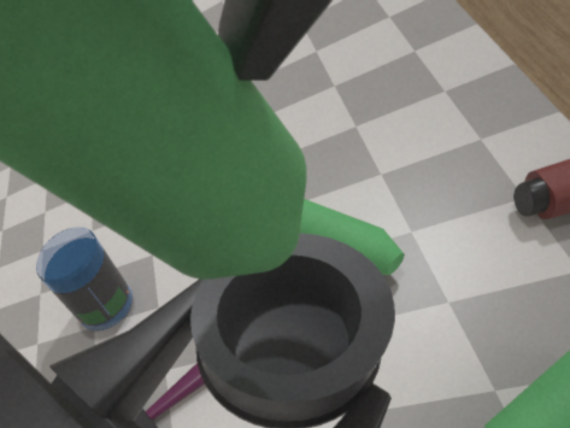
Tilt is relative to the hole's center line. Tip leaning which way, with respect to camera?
Away from the camera.
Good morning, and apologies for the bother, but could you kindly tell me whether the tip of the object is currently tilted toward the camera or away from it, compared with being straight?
Away
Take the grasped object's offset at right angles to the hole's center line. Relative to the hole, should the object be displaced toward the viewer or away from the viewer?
Toward the viewer
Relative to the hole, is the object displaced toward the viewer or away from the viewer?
Away from the viewer
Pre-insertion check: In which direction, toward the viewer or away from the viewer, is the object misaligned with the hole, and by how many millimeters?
Away from the viewer, 4.2 mm
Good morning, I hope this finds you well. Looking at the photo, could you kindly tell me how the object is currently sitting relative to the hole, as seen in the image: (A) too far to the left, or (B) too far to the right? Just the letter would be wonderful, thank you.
A
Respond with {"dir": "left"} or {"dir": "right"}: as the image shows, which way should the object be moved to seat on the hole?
{"dir": "right"}
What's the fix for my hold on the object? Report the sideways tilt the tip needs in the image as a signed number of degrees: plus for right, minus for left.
-24°
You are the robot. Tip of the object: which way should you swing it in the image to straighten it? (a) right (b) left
b
